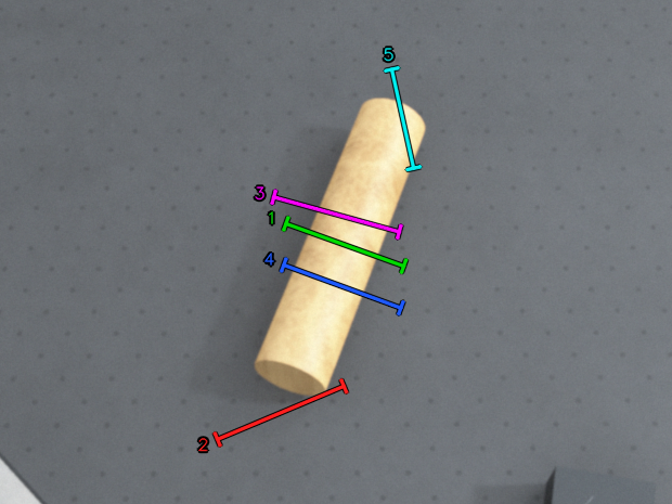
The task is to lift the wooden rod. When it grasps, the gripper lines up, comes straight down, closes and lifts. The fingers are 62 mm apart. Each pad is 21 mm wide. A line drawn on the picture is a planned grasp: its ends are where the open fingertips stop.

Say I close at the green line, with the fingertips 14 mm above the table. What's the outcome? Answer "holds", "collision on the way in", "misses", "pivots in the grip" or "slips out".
holds
